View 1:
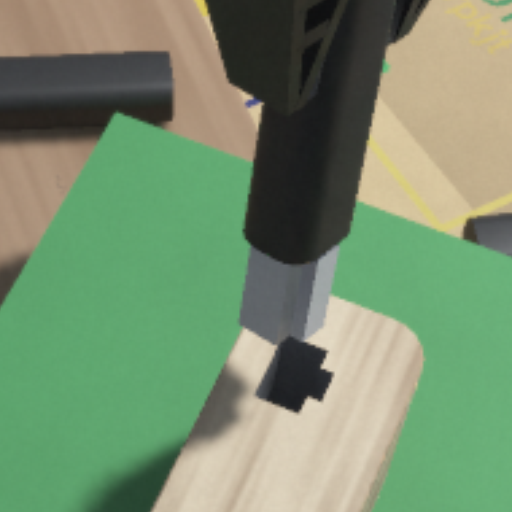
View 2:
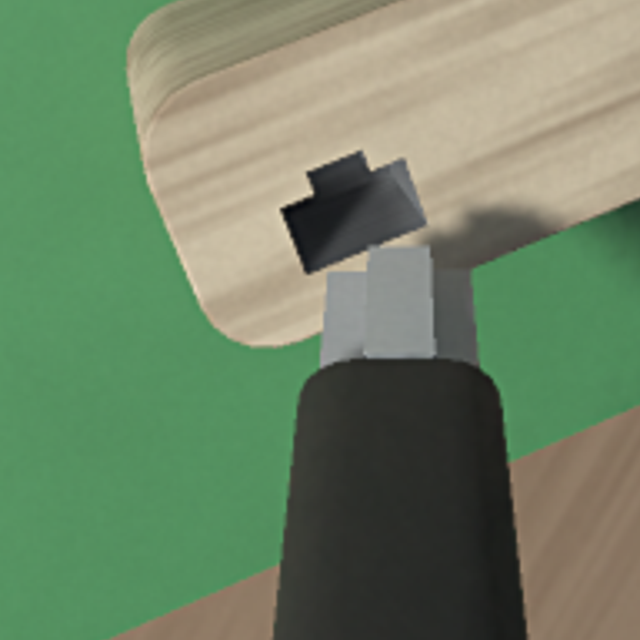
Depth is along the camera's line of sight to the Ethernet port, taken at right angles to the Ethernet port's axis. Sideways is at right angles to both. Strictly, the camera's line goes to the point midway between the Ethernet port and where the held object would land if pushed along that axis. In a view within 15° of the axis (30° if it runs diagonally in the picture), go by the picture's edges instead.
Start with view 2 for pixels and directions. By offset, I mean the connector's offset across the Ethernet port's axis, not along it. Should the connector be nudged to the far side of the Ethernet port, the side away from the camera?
No

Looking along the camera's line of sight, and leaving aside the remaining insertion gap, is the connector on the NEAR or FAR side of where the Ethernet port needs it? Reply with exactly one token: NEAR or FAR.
FAR

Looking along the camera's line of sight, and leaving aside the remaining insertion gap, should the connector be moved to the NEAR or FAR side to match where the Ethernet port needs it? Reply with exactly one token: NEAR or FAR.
NEAR

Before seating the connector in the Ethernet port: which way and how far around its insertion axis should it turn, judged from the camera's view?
counterclockwise 17°

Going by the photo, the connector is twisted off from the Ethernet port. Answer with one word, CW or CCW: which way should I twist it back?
CCW

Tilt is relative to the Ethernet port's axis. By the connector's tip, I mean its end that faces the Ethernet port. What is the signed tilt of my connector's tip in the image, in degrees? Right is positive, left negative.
16°

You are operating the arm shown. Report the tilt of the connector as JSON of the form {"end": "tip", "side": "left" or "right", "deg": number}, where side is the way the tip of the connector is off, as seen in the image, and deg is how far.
{"end": "tip", "side": "right", "deg": 16}

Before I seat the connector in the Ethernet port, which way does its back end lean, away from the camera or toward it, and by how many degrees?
Away from the camera, by 2 degrees.

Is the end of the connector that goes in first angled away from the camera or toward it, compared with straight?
toward
